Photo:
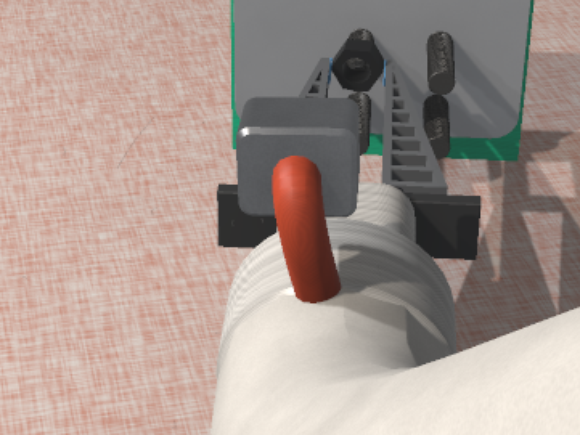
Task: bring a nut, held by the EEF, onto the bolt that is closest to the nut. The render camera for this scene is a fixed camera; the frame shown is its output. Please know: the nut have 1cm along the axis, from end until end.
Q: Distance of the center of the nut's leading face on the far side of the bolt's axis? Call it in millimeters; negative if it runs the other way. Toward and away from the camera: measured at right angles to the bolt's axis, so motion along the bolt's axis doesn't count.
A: -11
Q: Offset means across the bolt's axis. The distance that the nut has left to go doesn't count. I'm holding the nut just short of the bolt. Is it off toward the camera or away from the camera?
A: It's off toward the camera.
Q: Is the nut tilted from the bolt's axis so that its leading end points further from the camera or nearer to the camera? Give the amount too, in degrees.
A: 2° nearer
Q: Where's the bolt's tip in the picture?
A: (358,80)
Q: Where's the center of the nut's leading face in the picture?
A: (359,59)
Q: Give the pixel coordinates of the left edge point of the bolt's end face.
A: (345,79)
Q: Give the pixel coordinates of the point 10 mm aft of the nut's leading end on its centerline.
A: (356,70)
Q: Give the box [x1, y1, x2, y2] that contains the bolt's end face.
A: [345, 68, 371, 92]
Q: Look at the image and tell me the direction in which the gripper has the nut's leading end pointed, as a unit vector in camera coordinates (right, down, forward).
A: [0.25, -0.53, 0.81]
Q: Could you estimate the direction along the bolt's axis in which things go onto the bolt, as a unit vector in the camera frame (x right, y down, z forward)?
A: [0.14, -0.51, 0.85]
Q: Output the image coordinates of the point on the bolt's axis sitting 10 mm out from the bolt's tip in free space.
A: (357,91)
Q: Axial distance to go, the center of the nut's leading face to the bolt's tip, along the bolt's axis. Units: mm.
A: 1 mm
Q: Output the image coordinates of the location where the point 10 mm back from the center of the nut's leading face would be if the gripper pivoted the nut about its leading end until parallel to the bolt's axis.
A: (359,69)
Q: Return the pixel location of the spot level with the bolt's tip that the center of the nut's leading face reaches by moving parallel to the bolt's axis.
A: (359,57)
